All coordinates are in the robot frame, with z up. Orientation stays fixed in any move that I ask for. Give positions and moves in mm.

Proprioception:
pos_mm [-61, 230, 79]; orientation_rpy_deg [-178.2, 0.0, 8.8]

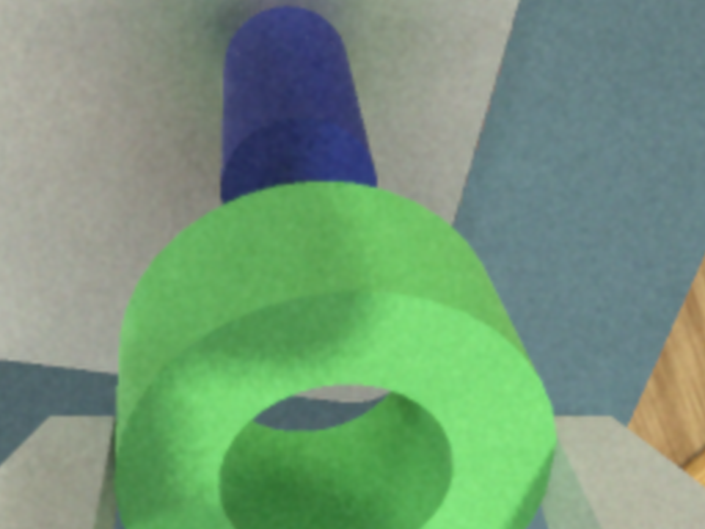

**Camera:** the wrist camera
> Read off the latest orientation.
[-178.2, 0.0, 8.8]
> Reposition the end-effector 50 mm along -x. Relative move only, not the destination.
[-50, 0, 0]
